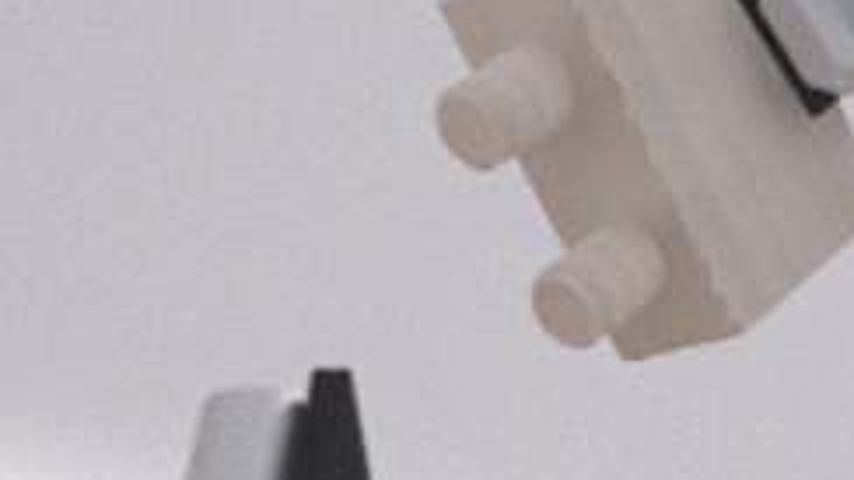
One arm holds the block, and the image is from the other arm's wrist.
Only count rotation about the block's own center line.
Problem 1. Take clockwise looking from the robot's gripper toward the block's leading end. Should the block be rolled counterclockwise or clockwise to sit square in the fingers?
Clockwise
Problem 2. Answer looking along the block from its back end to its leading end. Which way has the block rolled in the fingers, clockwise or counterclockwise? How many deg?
7.3° counterclockwise
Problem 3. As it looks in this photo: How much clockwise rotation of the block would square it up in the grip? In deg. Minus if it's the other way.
-7.3
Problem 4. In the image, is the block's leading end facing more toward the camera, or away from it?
Toward
